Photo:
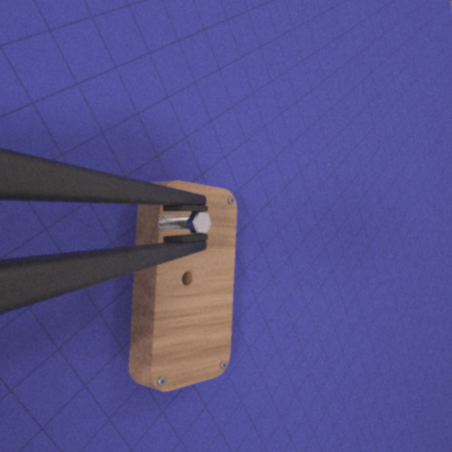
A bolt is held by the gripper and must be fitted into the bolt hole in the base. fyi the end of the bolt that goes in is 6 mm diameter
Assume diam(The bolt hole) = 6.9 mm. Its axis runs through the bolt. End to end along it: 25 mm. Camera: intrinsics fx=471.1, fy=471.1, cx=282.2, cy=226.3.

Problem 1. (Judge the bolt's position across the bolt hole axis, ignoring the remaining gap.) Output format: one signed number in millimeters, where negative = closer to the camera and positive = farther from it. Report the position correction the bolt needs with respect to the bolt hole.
18.3

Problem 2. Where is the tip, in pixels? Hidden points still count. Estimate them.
[162, 222]

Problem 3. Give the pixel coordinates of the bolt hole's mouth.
[188, 278]

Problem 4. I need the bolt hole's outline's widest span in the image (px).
15 px

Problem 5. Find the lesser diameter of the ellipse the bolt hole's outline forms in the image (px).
11 px

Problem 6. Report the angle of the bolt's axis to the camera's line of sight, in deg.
41°

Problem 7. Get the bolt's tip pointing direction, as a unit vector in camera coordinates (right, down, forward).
[-0.82, -0.01, 0.57]

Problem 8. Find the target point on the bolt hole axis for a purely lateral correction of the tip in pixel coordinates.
[189, 278]
